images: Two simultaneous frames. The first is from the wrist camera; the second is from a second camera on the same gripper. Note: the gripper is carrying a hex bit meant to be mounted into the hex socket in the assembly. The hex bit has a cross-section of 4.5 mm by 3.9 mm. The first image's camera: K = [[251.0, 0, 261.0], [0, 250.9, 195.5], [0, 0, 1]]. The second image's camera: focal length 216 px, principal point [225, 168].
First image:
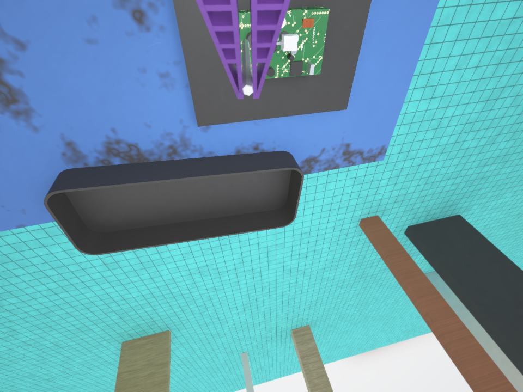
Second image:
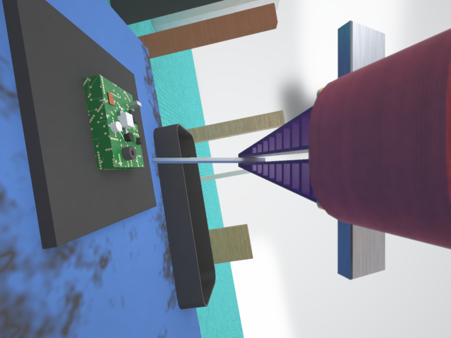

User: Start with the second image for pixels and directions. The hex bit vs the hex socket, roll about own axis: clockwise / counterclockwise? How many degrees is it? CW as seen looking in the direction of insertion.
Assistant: Can't tell exactly from this view: probably between 0° and 38° counterclockwise. I'd look again from closer, or from another side.
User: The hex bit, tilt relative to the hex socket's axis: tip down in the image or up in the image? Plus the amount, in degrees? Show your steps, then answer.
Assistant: Tip at [153, 160]
50 mm back along its center line: [218, 160]
If it were straight, that would be at [217, 148]
The difference has a component of 11.8 px down in the image
At about 1.35 px/mm, that's 11.8 / 1.35 = 8.7 mm
Its back end leans asin(8.7 / 50) = 10° that way, so its tip points up in the image
Final answer: up, 10°
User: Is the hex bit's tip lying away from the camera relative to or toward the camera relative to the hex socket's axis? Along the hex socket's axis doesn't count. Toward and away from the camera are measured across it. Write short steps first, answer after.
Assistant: The second image: tip at [153, 160], hex socket at [133, 152]
The first image: tip at [245, 42], hex socket at [254, 41]
Let g be the gap along the axis, d the offset away from the second image's camera, and s the offset downward in the second image
s ≈ 9.0 mm
In the second image it looks 12.6 mm out along the axis: 0.89 g + 0.46 d - 0.01 s = 12.6
In the first image it looks -4.4 mm across the axis (right is positive): -0.62 d - 0.78 s = -4.4
Solving: g = 16.4 mm, d = -4.2 mm
Final answer: toward
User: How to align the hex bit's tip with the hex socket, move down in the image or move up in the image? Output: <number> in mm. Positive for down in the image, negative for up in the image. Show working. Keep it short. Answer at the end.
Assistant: Tip at [153, 160], hex socket at [133, 152]
Gap along the axis ≈ 16.6 mm
Pushed straight in, it lands at [133, 164]
Its miss has a component of 11.7 px down in the image
Scale that way ≈ 1.3 px/mm
Offset = 11.7 / 1.3 = 9.0 mm
Final answer: -9.0
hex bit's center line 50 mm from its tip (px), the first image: [246, 65]
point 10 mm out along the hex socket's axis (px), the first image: [257, 44]
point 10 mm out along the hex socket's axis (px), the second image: [145, 150]
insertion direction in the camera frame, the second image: [-0.98, 0.18, 0.10]
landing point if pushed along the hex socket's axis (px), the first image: [241, 37]
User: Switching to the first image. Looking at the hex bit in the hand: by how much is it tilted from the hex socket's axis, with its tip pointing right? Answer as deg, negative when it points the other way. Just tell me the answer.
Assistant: 10
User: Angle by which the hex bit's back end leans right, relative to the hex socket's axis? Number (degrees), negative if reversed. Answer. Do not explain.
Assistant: -10
